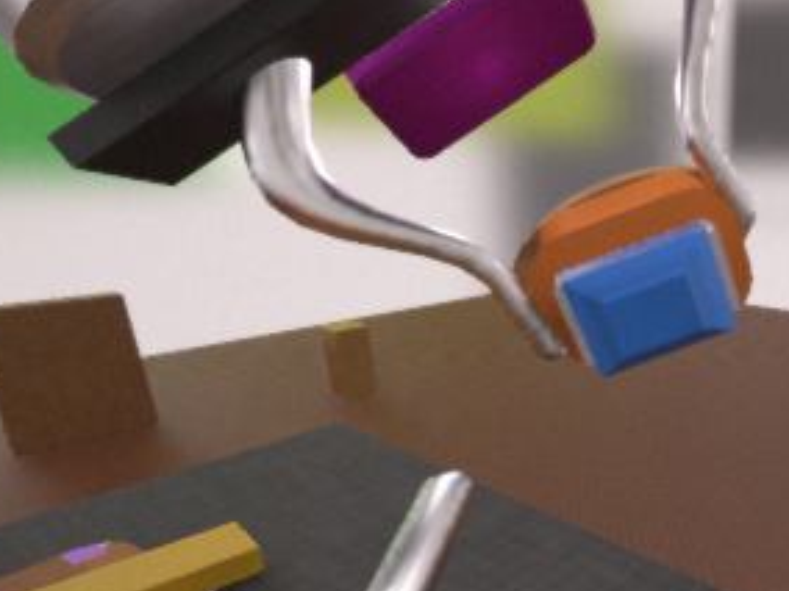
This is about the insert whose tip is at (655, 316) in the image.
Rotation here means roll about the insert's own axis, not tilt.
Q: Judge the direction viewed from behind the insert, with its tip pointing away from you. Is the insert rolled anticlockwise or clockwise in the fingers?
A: anticlockwise

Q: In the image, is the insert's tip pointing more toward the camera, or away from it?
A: toward
